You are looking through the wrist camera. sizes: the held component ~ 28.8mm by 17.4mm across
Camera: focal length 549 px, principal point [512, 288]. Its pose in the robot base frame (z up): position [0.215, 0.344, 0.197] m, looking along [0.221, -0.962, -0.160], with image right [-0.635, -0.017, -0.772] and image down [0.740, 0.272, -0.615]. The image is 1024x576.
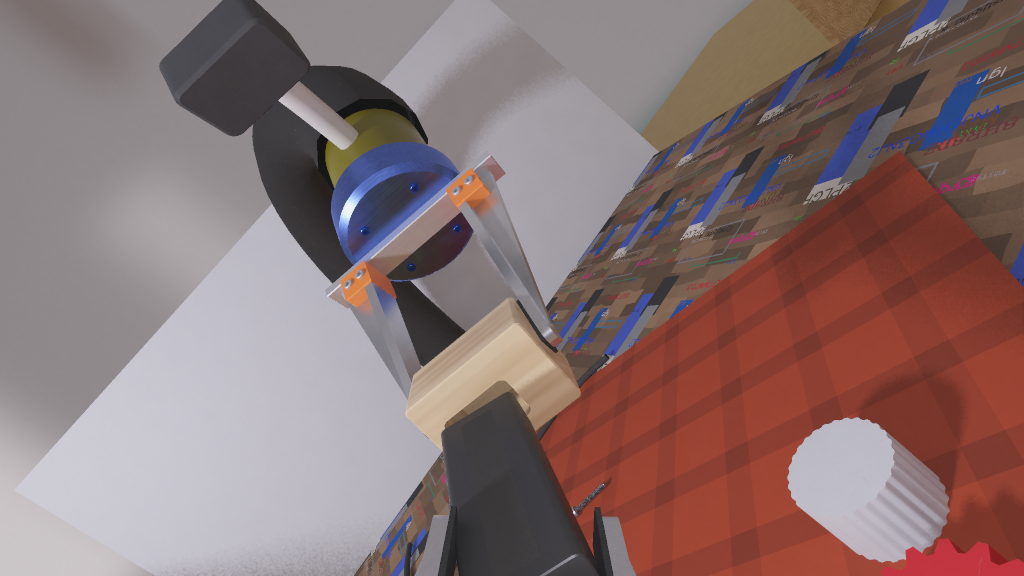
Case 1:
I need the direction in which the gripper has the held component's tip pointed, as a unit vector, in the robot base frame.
[0.16, -0.98, 0.14]

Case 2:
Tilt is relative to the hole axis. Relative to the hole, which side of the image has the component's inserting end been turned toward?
Left

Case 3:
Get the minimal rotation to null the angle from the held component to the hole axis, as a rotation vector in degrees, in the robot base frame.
[3, 0, -6]

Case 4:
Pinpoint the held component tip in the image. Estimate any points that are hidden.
[486, 429]

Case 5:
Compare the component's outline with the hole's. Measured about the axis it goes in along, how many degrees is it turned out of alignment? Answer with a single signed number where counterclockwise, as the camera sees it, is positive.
-11 degrees

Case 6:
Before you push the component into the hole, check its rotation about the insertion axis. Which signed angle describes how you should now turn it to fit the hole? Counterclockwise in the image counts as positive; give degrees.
+11°

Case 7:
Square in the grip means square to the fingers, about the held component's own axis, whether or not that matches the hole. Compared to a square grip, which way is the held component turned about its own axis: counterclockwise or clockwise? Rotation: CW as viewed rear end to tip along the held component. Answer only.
Counterclockwise

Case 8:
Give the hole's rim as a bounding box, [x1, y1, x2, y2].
[441, 377, 533, 457]

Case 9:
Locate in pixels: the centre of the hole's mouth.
[487, 418]

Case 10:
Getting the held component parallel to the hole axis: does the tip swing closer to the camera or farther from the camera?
Closer

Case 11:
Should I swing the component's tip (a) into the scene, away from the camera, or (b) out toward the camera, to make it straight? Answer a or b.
b

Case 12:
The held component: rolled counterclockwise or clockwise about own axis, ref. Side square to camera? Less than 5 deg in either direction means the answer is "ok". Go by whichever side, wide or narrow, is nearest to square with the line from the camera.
Counterclockwise

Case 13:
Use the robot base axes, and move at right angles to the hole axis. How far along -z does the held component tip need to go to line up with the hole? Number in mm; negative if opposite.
+2.1

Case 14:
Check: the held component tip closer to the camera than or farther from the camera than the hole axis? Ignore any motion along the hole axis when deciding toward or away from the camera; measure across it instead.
Closer

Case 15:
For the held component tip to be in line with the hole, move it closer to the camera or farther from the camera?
Farther

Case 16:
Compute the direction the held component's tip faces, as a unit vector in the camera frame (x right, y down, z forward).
[-0.19, -0.24, 0.95]

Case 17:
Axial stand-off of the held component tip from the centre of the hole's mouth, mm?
12.1 mm

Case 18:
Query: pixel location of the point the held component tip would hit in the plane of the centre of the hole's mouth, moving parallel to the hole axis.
[485, 412]

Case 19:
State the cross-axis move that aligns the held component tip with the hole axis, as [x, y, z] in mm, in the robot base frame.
[1.4, -0.1, -2.1]
